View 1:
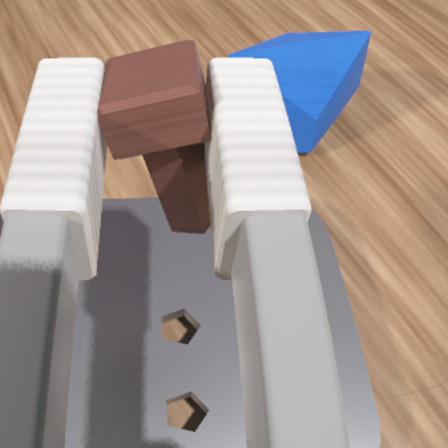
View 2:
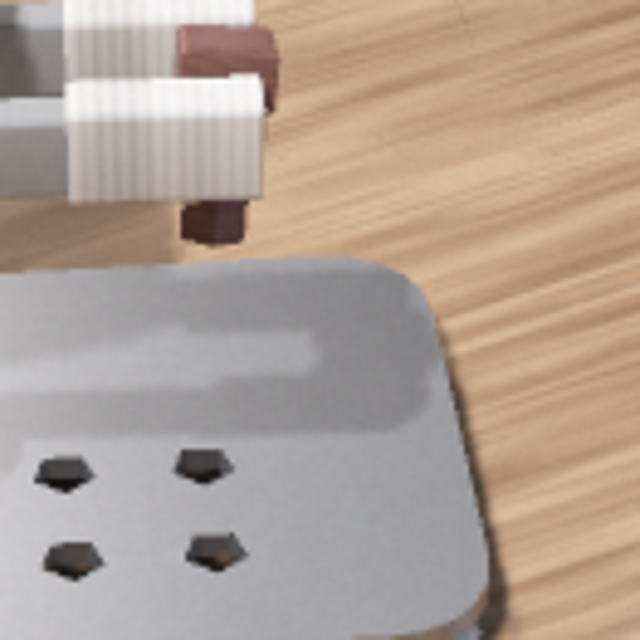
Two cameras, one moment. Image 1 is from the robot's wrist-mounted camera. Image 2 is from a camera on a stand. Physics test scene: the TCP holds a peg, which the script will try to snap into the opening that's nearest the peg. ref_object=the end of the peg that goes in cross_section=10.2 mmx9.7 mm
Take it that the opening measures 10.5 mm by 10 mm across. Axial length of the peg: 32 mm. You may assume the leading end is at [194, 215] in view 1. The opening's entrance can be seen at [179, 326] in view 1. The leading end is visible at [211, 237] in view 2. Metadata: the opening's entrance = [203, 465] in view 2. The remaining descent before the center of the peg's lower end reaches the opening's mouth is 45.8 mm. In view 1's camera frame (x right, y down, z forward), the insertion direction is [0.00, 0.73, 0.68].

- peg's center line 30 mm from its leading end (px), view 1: [150, 82]
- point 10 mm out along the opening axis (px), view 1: [181, 309]
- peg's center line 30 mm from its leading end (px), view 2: [227, 51]
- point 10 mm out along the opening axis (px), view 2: [203, 416]
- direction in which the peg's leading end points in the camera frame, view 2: [-0.06, 0.90, 0.43]
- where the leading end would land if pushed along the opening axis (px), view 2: [212, 469]
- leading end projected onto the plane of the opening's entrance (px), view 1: [183, 321]
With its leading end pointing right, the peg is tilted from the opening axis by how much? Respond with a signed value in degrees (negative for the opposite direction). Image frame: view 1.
16
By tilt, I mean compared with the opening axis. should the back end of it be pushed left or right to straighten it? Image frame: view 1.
right
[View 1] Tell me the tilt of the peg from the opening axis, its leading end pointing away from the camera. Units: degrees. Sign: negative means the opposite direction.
-4
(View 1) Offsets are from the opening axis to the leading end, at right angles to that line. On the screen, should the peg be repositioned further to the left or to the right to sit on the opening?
It should be repositioned further to the left.
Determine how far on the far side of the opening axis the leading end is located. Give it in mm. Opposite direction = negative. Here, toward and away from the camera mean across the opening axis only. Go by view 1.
1.5
